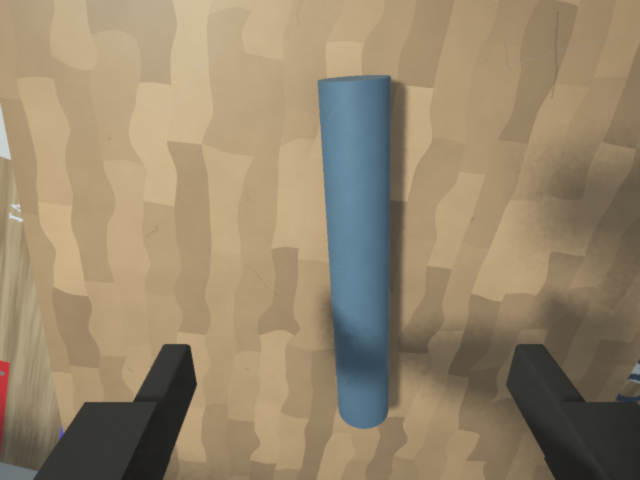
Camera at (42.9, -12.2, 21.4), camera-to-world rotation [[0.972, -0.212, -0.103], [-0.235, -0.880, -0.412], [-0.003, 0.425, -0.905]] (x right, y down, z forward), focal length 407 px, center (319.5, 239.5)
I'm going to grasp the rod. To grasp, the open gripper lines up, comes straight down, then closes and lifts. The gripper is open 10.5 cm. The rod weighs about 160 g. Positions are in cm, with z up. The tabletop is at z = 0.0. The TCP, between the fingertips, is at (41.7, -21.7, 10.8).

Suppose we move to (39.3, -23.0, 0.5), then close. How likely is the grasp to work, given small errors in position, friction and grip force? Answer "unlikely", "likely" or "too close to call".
likely

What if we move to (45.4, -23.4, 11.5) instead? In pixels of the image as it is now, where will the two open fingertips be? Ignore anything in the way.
(315, 397) and (637, 397)

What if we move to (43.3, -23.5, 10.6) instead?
(258, 391) and (555, 391)

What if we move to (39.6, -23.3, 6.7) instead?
(189, 334) and (424, 334)

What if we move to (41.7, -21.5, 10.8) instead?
(192, 357) and (508, 357)
